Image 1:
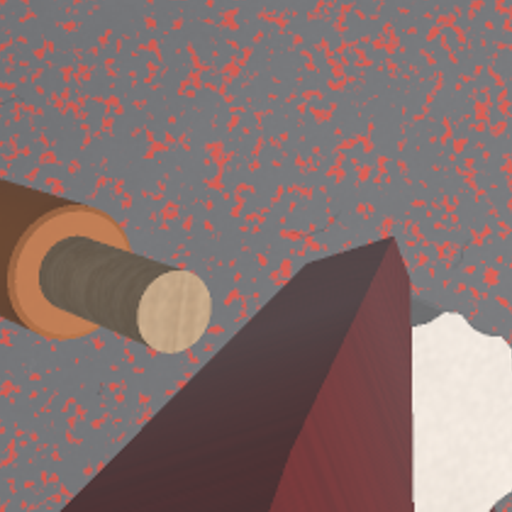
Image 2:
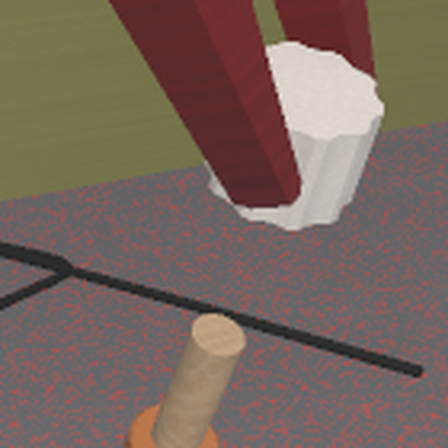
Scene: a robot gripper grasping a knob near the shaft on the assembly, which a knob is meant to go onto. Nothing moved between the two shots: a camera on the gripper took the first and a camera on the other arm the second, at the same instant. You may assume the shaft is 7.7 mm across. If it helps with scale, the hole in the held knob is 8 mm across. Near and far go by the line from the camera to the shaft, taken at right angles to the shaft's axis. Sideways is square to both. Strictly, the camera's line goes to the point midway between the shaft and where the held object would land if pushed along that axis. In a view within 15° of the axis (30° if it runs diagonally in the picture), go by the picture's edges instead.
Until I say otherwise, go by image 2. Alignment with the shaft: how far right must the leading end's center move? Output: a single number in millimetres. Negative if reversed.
1
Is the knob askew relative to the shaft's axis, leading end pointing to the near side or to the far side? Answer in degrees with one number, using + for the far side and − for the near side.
-1
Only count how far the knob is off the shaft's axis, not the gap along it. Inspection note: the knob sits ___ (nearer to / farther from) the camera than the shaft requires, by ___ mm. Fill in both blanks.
Nearer to, 1 mm
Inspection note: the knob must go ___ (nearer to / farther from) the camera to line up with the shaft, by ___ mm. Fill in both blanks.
Farther from, 1 mm
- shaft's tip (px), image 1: (174, 311)
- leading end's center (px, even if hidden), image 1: (344, 392)
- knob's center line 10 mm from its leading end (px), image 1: (405, 424)
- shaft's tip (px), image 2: (218, 334)
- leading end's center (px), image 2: (277, 178)
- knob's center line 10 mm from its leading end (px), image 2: (298, 113)
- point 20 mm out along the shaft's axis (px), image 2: (260, 232)
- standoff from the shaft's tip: 30 mm
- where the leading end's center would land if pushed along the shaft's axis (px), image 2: (211, 339)
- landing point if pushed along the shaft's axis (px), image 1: (177, 326)
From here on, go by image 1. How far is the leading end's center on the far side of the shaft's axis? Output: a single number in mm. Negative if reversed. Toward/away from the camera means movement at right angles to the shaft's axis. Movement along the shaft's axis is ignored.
1
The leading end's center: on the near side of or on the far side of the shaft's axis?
far side
